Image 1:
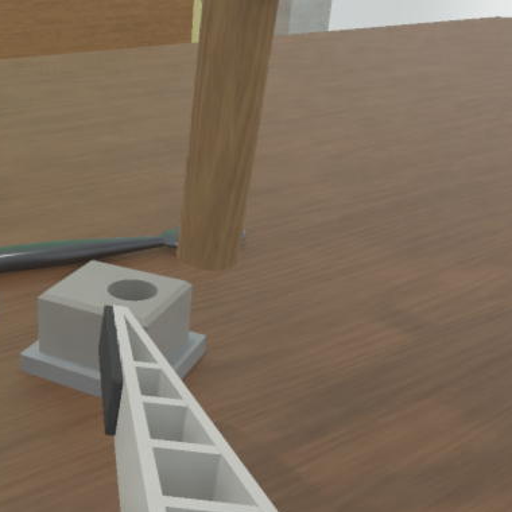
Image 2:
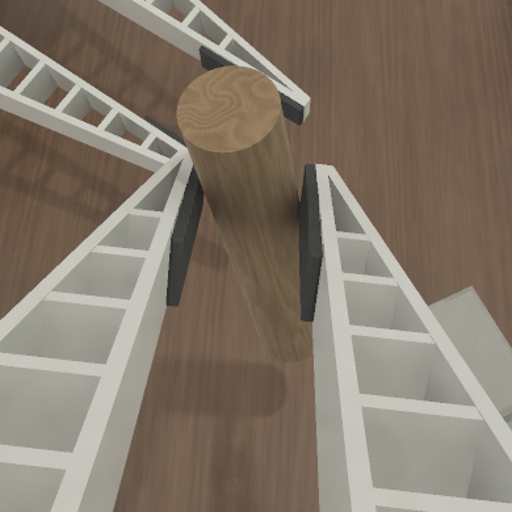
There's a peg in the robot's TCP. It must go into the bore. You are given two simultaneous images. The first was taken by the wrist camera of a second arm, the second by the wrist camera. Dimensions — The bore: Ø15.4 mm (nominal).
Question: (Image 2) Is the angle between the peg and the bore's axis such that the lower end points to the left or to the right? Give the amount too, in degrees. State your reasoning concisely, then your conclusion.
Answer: Lower end at (291, 330)
50 mm back along its center line: (264, 236)
If it were straight, that would be at (291, 244)
The difference has a component of 28.1 px to the left
At about 5.43 px/mm, that's 28.1 / 5.43 = 5.2 mm
Its tail end leans asin(5.2 / 50) = 6° that way, so its lower end points to the right
Final answer: right, 6 degrees
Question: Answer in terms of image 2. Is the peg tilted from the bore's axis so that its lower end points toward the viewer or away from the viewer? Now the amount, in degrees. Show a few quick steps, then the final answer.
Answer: Lower end at (291, 330)
50 mm back along its center line: (264, 236)
If it were straight, that would be at (291, 244)
The difference has a component of 1.1 px away from the viewer
At about 5.09 px/mm, that's 1.1 / 5.09 = 0.2 mm
Its tail end leans asin(0.2 / 50) = 0° that way
Final answer: 0 degrees
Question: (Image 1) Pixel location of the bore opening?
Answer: (132, 289)
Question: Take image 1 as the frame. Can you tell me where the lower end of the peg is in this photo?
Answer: (207, 255)
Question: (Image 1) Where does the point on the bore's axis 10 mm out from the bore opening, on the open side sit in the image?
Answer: (133, 259)
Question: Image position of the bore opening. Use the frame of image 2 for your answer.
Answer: (428, 378)
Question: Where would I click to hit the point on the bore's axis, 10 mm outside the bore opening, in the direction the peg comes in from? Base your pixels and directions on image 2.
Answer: (434, 367)
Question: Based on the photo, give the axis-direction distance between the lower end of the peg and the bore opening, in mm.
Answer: 24.0 mm
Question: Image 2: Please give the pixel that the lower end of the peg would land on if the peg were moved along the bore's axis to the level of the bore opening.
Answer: (291, 359)
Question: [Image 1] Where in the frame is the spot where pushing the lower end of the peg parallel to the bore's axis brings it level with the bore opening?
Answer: (201, 340)
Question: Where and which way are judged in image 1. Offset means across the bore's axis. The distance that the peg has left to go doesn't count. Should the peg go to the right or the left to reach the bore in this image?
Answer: The left
